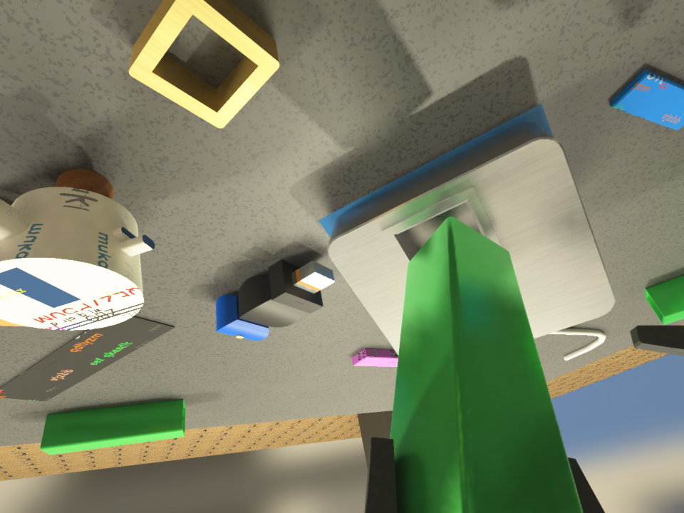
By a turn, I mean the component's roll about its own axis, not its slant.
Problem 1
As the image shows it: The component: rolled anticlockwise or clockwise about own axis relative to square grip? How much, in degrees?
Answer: Clockwise, 26 deg
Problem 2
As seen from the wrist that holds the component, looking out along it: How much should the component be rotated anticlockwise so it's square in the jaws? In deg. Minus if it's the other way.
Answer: 26
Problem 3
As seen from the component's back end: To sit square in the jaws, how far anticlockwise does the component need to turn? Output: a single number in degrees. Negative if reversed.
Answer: 26
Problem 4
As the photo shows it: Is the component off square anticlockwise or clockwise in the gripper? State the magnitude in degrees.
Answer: Clockwise, 26 deg
